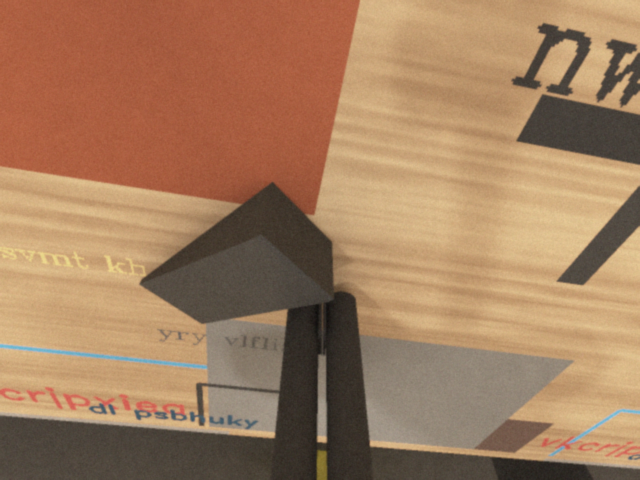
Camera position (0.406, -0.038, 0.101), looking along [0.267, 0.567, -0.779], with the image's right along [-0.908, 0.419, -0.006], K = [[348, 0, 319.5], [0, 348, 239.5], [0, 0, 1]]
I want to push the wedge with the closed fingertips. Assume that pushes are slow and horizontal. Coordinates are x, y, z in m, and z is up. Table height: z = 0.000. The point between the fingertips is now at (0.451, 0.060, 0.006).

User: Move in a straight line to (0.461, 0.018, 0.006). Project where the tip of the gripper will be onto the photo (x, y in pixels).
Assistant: (244, 233)

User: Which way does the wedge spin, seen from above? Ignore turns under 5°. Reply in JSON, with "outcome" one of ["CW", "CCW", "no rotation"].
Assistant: {"outcome": "CCW"}
